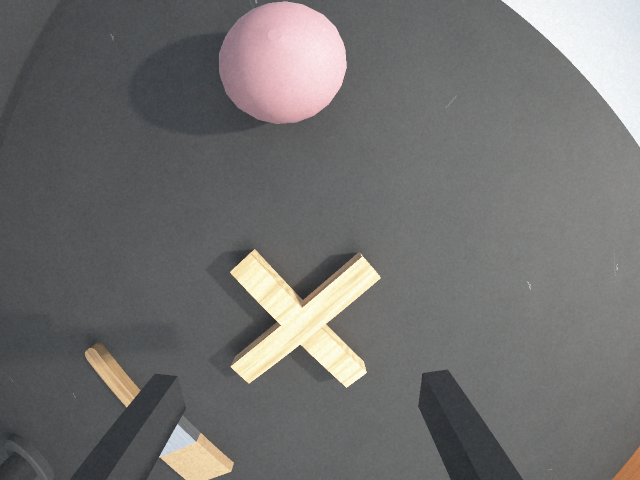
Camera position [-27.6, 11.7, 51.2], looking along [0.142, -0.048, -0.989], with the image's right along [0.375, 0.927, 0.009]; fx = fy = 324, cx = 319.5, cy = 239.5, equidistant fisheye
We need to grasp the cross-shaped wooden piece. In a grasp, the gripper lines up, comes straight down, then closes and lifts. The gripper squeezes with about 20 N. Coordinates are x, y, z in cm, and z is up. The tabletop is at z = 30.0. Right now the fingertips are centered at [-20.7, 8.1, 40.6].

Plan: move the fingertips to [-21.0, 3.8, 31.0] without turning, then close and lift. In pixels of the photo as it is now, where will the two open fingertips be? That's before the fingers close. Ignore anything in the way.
[182, 325] and [317, 326]

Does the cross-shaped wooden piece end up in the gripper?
No
